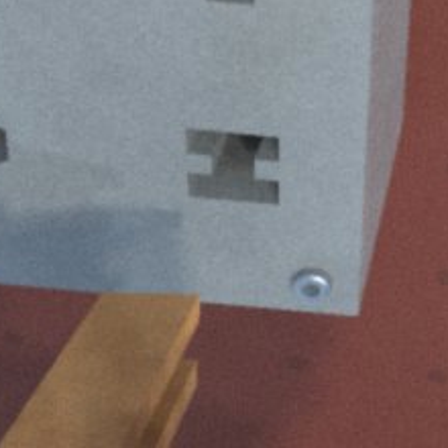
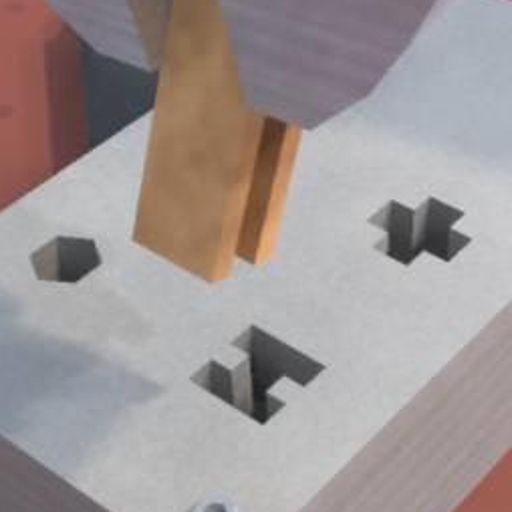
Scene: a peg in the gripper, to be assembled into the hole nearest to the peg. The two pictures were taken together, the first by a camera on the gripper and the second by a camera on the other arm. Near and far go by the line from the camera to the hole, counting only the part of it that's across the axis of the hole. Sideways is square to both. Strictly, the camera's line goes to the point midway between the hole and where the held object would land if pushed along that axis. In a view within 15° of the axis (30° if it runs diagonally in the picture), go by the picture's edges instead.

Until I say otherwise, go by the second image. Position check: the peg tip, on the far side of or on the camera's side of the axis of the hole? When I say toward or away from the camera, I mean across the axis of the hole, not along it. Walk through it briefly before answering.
The second image: tip at (202, 249), hole at (257, 373)
The first image: tip at (149, 339), hole at (233, 167)
Let g be the gap along the axis, d the offset away from the second image's camera, and s the offset to the right in the second image
s ≈ -4.3 mm
In the second image it looks 11.9 mm out along the axis: 0.68 g + 0.73 d + 0.02 s = 11.9
In the first image it looks 16.7 mm out along the axis: 0.76 g - 0.31 d - 0.58 s = 16.7
Solving: g = 18.4 mm, d = -0.7 mm
Final answer: camera's side
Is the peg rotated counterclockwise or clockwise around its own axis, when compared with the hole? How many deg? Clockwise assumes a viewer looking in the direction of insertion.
3° counterclockwise
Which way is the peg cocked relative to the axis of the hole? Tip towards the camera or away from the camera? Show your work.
If it were straight, the peg would be seen about 49° from end-on
It's seen about 64° from end-on
Its tail end leans 64 - 49 = 15° away from the camera, so its tip points towards the camera
Final answer: towards
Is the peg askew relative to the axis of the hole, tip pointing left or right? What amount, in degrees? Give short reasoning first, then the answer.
Tip at (202, 249)
10 mm back along its center line: (223, 150)
If it were straight, that would be at (192, 162)
The difference has a component of 31.2 px right
At about 11.32 px/mm, that's 31.2 / 11.32 = 2.8 mm
Its tail end leans asin(2.8 / 10) = 16° that way, so its tip points left
Final answer: 16° left
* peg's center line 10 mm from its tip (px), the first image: (109, 410)
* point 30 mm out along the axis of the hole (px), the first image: (123, 436)
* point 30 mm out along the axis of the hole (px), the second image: (239, 138)
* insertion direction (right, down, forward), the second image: [0.01, 0.65, 0.76]
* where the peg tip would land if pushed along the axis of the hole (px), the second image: (217, 383)
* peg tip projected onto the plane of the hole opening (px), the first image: (212, 189)
